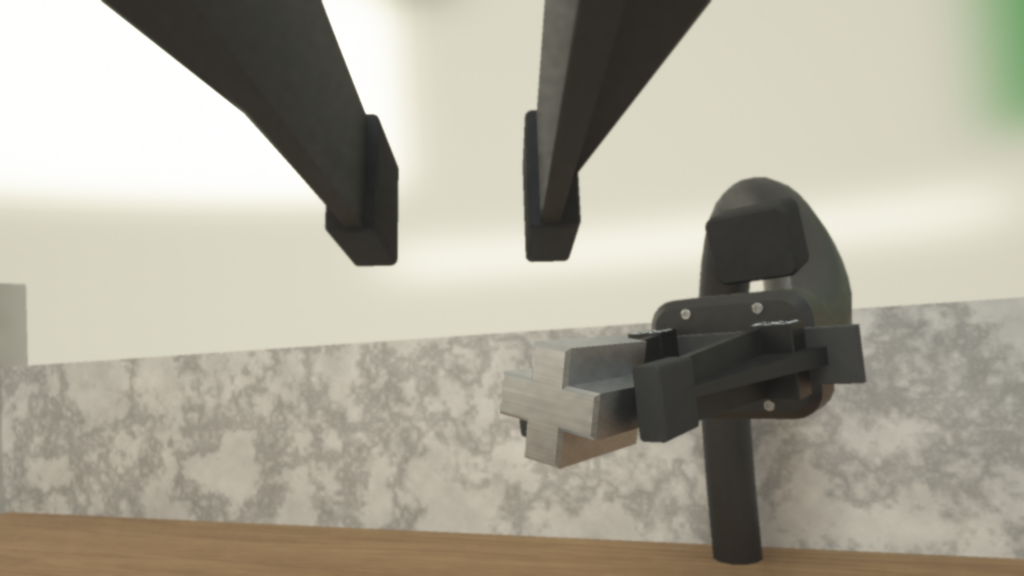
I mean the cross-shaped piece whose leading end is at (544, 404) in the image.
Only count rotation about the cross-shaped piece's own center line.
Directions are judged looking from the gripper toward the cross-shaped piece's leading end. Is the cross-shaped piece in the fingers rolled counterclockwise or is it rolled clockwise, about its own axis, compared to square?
Counterclockwise

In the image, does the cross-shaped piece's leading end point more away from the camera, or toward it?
Toward

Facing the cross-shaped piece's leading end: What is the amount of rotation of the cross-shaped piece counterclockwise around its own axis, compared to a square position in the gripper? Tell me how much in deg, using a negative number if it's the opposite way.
-12

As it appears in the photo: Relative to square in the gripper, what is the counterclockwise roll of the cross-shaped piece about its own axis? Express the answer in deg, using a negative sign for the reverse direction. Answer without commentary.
-12
